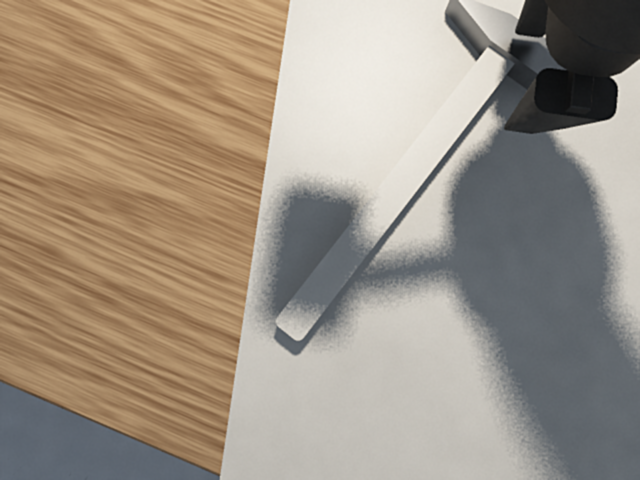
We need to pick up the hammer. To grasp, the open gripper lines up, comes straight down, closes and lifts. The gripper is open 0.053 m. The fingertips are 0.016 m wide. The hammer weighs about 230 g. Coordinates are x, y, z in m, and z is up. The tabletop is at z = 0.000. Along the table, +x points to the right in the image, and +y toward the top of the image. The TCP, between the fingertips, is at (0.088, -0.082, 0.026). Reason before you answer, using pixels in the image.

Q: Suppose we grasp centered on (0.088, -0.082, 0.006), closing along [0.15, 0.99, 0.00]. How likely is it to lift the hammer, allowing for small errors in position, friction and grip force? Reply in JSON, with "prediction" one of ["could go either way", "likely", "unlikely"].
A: Open fingertips: (506, 138) and (515, 52)
Their height above the table: 0.006 m
Way in: a finger hits the hammer at (535, 40).
Answer: {"prediction": "unlikely"}
